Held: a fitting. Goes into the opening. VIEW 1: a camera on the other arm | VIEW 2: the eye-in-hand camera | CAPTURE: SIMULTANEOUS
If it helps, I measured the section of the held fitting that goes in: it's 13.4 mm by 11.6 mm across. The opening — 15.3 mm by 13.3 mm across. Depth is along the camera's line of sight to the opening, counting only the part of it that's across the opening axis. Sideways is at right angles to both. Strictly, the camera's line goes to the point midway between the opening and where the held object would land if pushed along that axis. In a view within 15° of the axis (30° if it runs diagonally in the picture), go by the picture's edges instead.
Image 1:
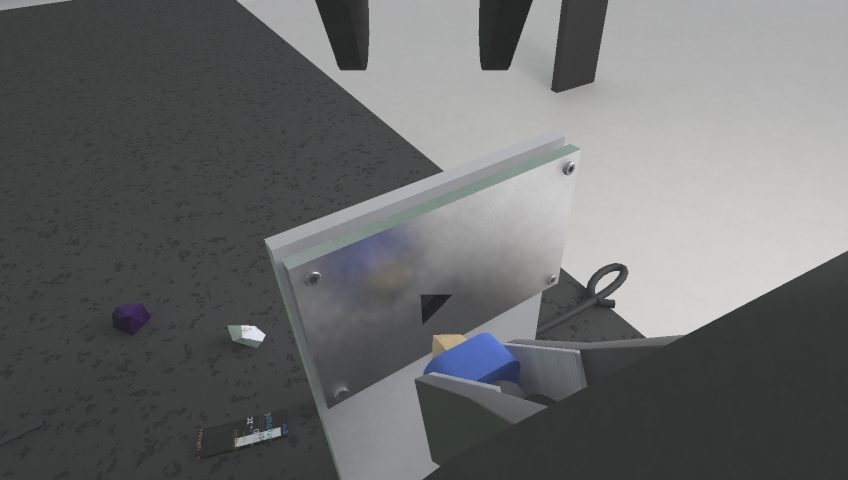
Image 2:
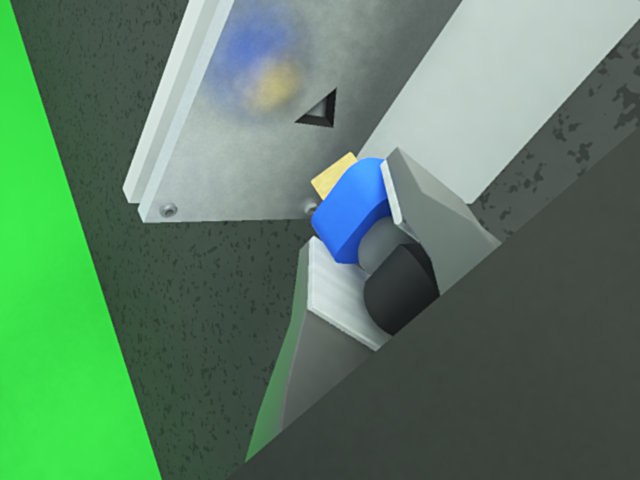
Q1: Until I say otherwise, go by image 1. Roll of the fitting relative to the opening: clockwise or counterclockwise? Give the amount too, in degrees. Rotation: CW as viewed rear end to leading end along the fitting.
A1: Clockwise, 4 deg
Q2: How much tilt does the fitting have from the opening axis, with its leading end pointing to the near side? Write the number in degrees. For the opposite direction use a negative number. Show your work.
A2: Leading end at (442, 343)
10 mm back along its center line: (460, 365)
If it were straight, that would be at (460, 365)
The difference has a component of 0.0 px to the far side
At about 1.64 px/mm, that's 0.0 / 1.64 = 0.0 mm
Its rear end leans asin(0.0 / 10) = 0° that way
=> 0
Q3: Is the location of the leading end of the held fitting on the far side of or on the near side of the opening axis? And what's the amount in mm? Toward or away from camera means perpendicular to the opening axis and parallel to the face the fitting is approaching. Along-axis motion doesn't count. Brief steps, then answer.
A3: Image 1: leading end at (442, 343), opening at (432, 304)
Image 2: leading end at (335, 172), opening at (321, 113)
Let g be the gap along the axis, d the offset away from image 1's camera, and s the offset to the right in image 1
s ≈ -6.2 mm
In image 1 it looks 11.1 mm out along the axis: 0.81 g + 0.59 d + 0.01 s = 11.1
In image 2 it looks -6.9 mm across the axis (right is positive): 0.83 d + 0.55 s = -6.9
Solving: g = 16.8 mm, d = -4.2 mm
=> Near side, 4.2 mm
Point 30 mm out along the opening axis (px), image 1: (486, 362)
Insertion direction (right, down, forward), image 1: [-0.54, -0.51, 0.67]
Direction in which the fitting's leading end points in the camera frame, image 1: [-0.54, -0.51, 0.67]
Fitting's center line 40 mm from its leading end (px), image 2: (416, 286)
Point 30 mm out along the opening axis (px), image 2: (376, 186)
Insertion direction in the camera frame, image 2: [-0.47, -0.74, 0.47]
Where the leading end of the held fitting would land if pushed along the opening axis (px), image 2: (306, 133)
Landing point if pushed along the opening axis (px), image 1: (414, 311)
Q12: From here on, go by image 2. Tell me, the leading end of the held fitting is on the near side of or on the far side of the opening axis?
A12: Far side
